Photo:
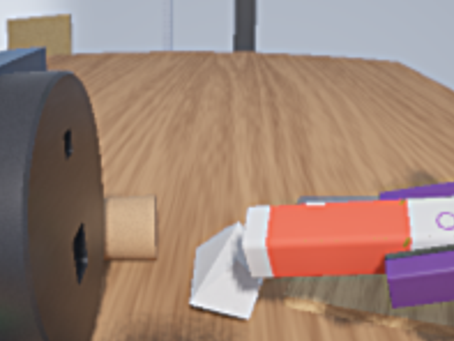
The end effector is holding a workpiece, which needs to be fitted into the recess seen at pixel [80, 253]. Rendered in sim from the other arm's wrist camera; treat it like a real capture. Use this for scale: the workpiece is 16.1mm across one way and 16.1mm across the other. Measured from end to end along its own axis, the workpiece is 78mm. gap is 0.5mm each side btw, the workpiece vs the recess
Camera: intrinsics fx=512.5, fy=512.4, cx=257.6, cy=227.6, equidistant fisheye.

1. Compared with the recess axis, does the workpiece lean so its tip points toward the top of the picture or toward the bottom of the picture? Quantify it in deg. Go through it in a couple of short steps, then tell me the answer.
Tip at (250, 242)
50 mm back along its center line: (423, 235)
If it were straight, that would be at (410, 240)
The difference has a component of 4.2 px toward the top of the picture
At about 3.36 px/mm, that's 4.2 / 3.36 = 1.2 mm
Its tail end leans asin(1.2 / 50) = 1° that way, so its tip points toward the bottom of the picture
=> Down, 1 degree
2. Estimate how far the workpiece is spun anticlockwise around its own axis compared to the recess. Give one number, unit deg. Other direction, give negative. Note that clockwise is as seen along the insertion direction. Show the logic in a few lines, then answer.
Across its tip, its midline runs from (247, 263) to (254, 222)
Matched to the recess, that would run from (245, 256) to (255, 230)
So it's rolled about 20° anticlockwise
=> +20
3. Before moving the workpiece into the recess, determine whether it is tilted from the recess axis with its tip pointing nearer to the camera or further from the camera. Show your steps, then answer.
If it were straight, the workpiece would be seen about 95° from end-on
It's seen about 77° from end-on
Its tail end leans 95 - 77 = 18° nearer to the camera, so its tip points further from the camera
=> Further
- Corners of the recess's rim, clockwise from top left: (83, 219), (88, 262), (78, 288), (71, 242)
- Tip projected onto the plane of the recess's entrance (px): (65, 243)
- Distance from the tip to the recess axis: 19.2 mm
